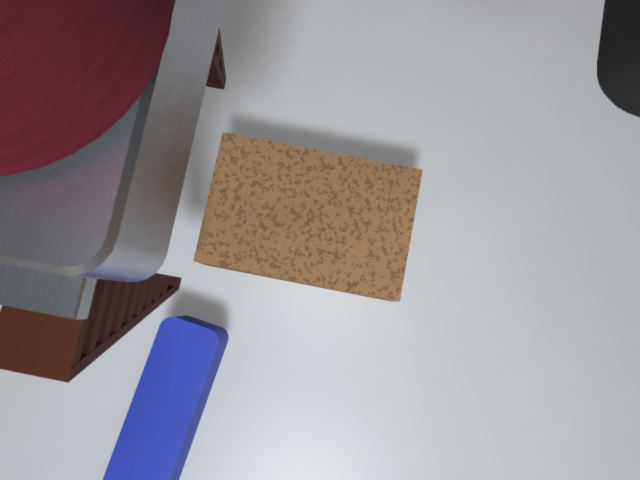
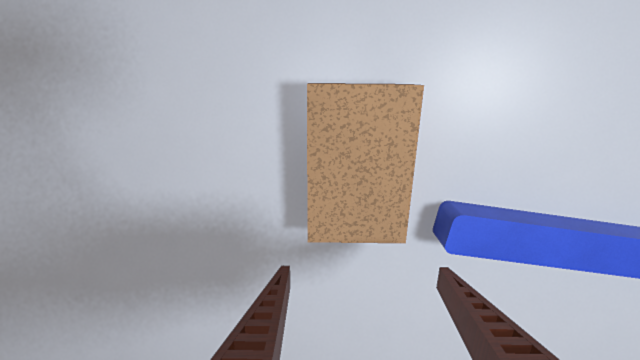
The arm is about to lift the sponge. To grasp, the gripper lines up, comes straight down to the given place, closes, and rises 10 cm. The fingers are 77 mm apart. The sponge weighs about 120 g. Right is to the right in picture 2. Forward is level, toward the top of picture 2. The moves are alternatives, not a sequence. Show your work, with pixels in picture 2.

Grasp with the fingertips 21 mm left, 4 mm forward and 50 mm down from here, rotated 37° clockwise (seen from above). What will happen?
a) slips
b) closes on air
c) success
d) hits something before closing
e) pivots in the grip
Open fingertips: (277, 193) and (367, 255)
Their height above the table: 9 mm
Way in: clear.
The fingers overlap it by 17 mm from their tips.
They meet a corner or a slope.
That's too steep for friction to hold.
Answer: a

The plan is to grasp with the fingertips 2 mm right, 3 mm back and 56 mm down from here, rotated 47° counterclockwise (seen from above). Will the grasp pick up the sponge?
Open fingertips: (318, 263) and (396, 192)
Their height above the table: 3 mm
Way in: a finger hits the sponge at (409, 210).
Answer: No

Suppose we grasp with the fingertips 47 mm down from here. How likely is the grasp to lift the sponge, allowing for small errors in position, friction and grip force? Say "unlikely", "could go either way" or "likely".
Open fingertips: (297, 231) and (412, 233)
Their height above the table: 12 mm
Way in: clear.
The fingers overlap it by 14 mm from their tips.
Width at the pads: 60 mm
Once gripped, the pads press on it head-on.
Weight: about 120 g
Center of mass: (358, 164), 46 mm horizontally from the middle of where it's gripped
The pads can hold that.
Answer: likely

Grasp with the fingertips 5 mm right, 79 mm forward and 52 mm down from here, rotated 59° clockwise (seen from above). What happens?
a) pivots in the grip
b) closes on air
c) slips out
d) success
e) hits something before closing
Open fingertips: (336, 51) and (396, 164)
Their height above the table: 7 mm
Way in: a finger hits the sponge at (393, 178).
Answer: e

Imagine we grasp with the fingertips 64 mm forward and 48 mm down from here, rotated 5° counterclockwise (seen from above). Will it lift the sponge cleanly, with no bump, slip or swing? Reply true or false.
Open fingertips: (295, 141) and (422, 132)
Their height above the table: 11 mm
Way in: clear.
The fingers overlap it by 16 mm from their tips.
Width at the pads: 62 mm
Once gripped, the pads press on it about 5° from head-on.
Weight: about 120 g
Center of mass: (358, 164), 16 mm horizontally from the middle of where it's gripped
The pads can hold that.
Answer: true
